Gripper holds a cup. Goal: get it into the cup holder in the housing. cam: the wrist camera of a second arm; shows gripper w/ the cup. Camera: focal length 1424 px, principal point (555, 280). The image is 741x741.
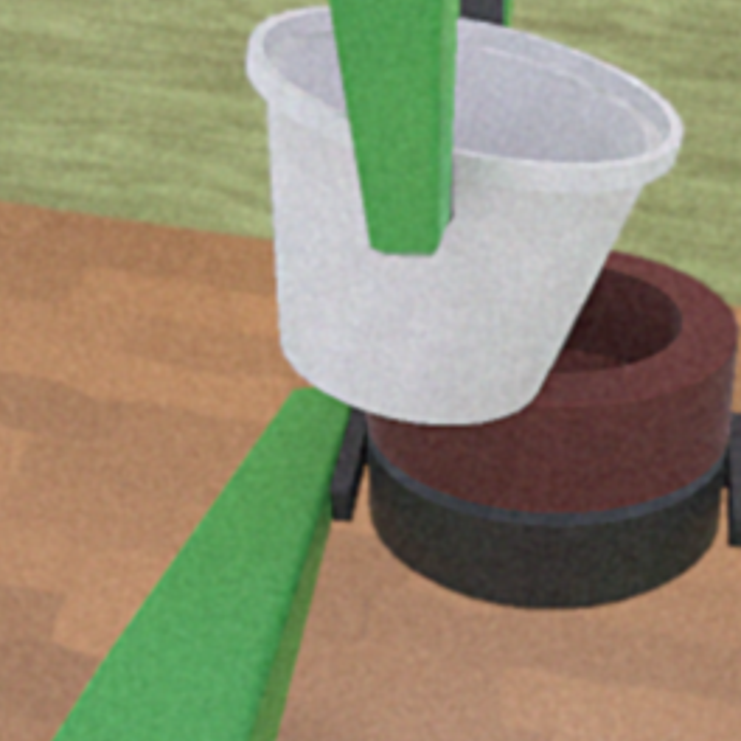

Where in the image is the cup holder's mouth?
(552, 312)
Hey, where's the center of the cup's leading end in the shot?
(412, 351)
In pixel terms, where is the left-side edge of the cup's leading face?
(281, 327)
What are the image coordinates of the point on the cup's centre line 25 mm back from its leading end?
(466, 99)
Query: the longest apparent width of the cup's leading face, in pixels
264 px
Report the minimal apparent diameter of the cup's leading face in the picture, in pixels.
126 px
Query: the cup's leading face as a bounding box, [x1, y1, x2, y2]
[281, 289, 540, 424]
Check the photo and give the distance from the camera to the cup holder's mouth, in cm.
14.6 cm
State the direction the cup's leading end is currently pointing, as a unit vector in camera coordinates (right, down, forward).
[-0.23, 0.88, 0.41]
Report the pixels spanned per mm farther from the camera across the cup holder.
4.2
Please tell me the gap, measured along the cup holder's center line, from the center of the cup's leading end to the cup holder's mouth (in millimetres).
2 mm
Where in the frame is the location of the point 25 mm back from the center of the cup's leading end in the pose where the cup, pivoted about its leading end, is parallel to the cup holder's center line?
(412, 90)
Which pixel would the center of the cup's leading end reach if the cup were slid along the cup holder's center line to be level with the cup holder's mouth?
(412, 375)
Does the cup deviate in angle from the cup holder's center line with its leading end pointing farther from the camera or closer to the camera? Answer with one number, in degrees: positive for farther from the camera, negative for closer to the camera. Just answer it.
2
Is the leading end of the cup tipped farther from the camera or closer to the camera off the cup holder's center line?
farther
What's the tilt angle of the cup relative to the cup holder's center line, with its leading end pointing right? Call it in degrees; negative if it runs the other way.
-11
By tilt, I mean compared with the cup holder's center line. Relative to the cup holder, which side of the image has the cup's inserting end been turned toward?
Left
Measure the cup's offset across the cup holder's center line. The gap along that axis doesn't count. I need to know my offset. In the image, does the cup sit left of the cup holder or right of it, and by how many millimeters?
Left of it, 14 mm
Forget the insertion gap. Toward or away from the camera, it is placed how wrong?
Too much toward the camera
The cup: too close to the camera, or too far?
Too close
